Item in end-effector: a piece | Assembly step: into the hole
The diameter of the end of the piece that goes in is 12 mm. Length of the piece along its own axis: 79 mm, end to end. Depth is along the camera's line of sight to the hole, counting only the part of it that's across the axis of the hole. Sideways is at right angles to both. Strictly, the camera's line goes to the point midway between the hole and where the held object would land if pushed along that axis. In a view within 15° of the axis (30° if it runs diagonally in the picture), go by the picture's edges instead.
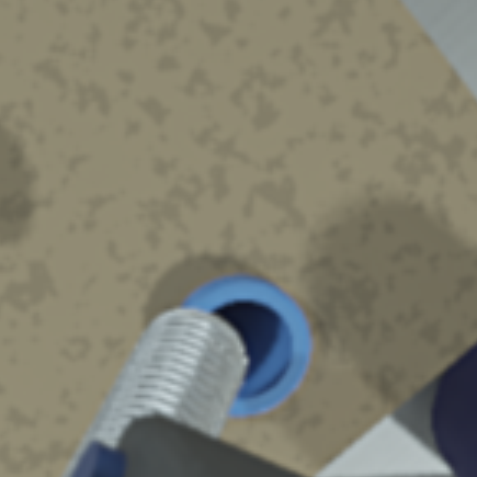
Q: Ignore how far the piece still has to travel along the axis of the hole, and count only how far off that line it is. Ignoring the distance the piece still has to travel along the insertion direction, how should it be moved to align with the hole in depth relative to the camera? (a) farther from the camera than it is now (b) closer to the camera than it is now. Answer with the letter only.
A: a

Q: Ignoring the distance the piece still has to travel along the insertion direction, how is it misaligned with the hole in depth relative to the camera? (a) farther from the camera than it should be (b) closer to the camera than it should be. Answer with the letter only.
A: b

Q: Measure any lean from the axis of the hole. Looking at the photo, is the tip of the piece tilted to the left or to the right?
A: To the right.

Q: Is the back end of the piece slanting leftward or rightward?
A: It slants leftward.

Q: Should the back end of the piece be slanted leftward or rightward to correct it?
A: It should be slanted rightward.

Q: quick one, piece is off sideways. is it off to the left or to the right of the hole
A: to the left

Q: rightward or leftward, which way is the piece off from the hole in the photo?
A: leftward

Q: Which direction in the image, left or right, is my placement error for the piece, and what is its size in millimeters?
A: Left, 5 mm
